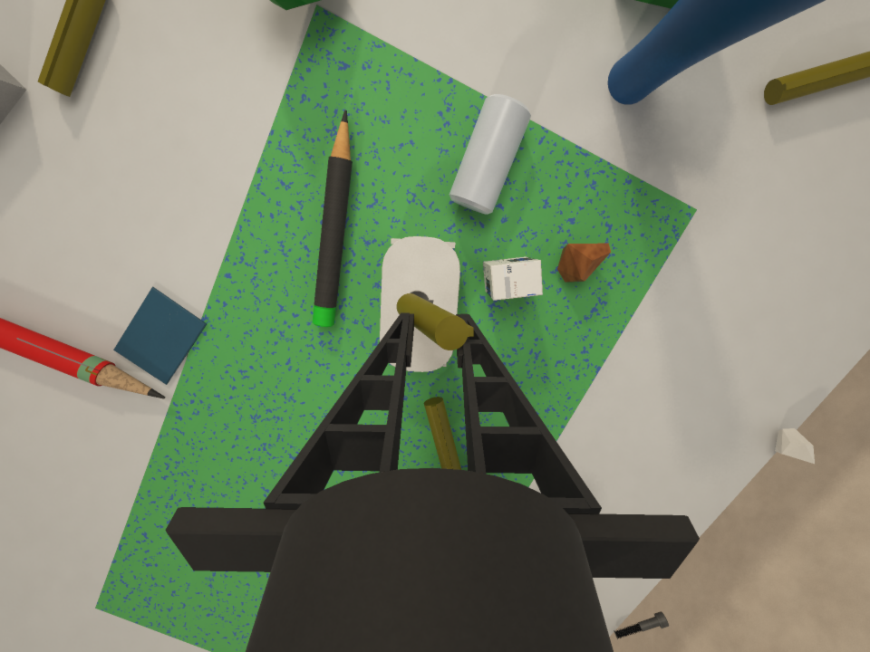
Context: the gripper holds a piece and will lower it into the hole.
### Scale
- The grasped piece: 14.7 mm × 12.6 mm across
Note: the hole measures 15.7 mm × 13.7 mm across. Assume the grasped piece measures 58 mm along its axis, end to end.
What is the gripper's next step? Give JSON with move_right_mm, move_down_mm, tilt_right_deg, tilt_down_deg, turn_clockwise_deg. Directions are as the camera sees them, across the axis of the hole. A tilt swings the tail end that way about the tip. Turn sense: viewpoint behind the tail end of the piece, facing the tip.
{"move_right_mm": 2.7, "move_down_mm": 3.0, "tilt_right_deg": -19, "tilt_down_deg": 0, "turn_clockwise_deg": 3}

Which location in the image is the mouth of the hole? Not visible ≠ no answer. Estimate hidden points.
(417, 303)

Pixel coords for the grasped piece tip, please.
(409, 306)

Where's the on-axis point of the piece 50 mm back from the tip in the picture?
(444, 328)

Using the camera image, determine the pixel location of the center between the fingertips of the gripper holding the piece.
(434, 319)

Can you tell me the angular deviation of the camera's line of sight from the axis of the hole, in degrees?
10 degrees

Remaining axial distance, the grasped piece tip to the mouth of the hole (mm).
Hard to tell when looking along the axis: about 17 to 41 mm. A look from the side would settle it.

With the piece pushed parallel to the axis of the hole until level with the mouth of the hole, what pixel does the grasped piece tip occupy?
(412, 298)

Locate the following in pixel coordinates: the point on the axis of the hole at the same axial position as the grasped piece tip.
(414, 312)

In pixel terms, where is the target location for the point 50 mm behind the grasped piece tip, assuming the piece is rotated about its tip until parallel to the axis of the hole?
(400, 329)
